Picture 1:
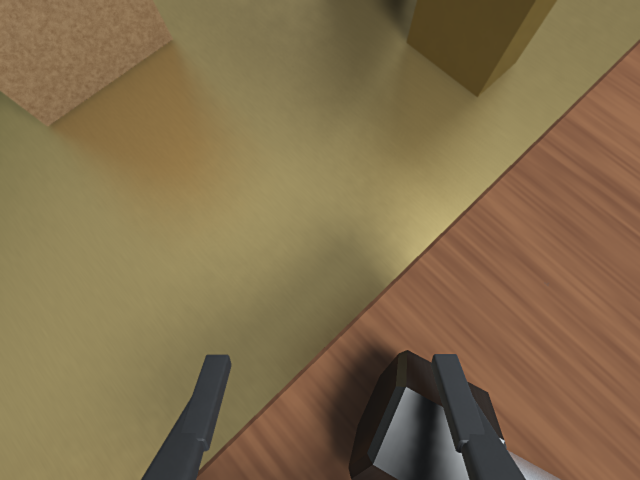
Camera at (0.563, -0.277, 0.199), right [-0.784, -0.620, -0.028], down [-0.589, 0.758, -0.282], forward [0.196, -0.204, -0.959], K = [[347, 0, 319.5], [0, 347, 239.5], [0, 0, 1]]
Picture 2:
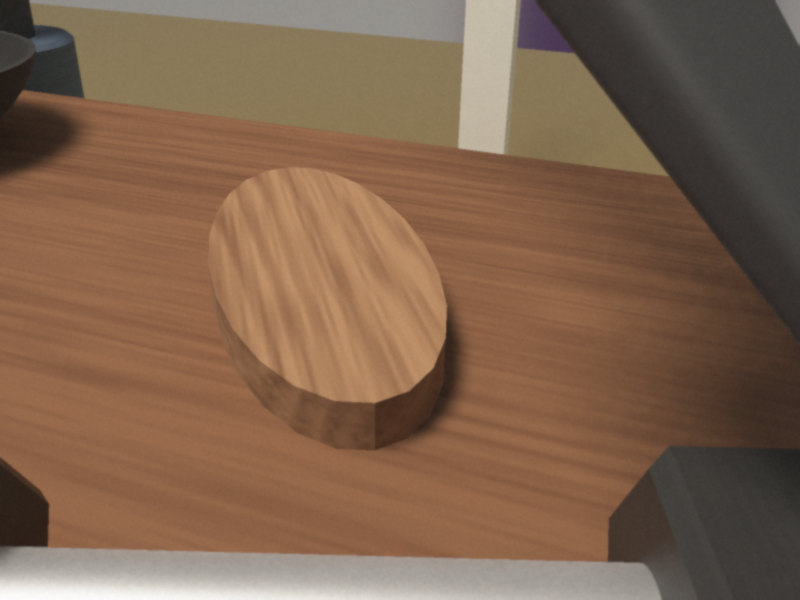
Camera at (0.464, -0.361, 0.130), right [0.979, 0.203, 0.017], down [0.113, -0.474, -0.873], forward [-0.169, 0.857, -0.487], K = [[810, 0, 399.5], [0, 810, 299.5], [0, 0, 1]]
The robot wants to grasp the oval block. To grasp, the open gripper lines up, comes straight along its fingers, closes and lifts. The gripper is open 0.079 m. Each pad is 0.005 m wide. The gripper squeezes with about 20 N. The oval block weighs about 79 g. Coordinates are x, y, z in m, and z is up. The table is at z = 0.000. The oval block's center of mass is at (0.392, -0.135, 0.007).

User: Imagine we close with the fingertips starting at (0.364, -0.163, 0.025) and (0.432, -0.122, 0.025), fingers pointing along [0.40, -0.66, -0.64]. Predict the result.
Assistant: The fingers miss it, and close on air.
